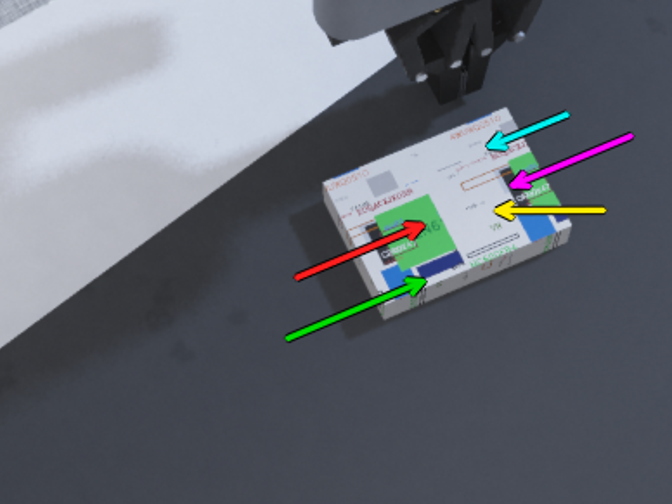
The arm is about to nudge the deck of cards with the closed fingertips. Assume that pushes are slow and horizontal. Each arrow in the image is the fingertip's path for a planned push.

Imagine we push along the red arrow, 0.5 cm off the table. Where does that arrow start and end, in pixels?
From [297, 277] to [421, 225]

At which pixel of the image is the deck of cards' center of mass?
[445, 212]

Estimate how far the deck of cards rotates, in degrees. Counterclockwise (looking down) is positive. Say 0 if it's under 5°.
0
